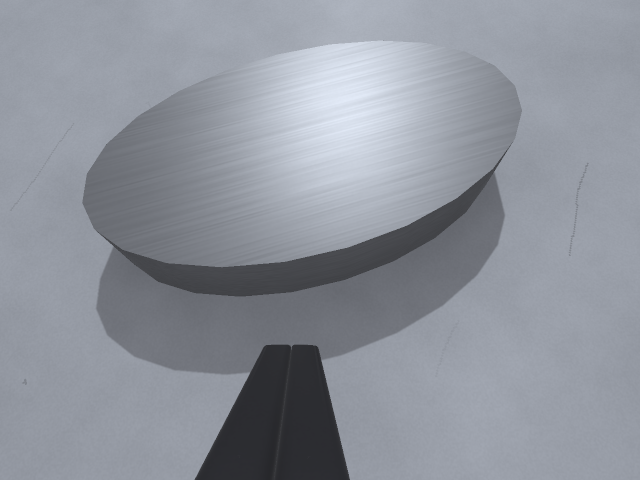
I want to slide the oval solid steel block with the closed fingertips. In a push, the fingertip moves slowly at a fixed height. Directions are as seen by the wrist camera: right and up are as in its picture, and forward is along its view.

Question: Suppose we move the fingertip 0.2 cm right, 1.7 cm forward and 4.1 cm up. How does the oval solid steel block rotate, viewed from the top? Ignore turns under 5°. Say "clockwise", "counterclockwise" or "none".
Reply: none

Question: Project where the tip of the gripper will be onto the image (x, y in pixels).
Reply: [302, 204]
